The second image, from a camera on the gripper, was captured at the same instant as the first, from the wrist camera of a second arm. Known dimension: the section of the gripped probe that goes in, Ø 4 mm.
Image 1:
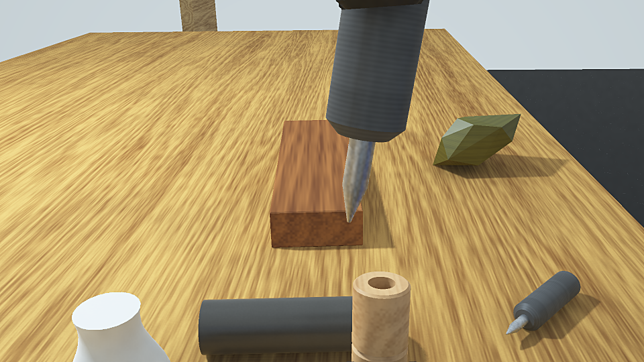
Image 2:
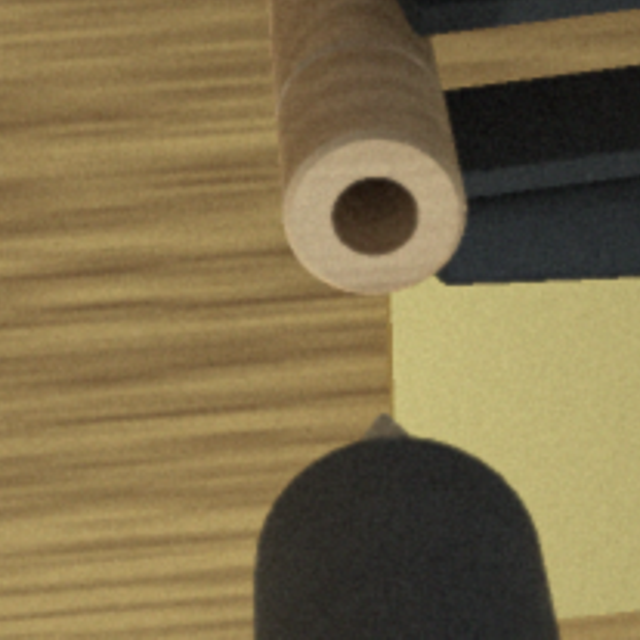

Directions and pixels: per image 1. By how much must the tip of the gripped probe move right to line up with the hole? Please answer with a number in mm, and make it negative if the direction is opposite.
5.5
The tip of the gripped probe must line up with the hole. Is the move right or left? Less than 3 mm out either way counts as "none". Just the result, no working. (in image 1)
right
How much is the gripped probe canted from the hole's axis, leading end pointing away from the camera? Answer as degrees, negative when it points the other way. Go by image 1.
-2
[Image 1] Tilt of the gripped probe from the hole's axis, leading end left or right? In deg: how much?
8° left
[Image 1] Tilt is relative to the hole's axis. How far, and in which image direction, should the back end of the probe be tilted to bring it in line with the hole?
8° to the left
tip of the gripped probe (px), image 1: [348, 221]
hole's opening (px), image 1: [381, 282]
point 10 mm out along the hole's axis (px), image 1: [383, 225]
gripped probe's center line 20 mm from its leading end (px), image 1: [369, 97]
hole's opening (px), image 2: [375, 216]
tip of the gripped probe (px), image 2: [383, 418]
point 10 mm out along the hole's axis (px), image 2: [388, 313]
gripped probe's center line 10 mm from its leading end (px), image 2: [392, 509]
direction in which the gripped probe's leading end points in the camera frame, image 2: [0.03, -0.18, 0.98]
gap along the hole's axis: 10.4 mm
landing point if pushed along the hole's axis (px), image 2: [369, 311]
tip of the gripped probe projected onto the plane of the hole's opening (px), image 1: [348, 281]
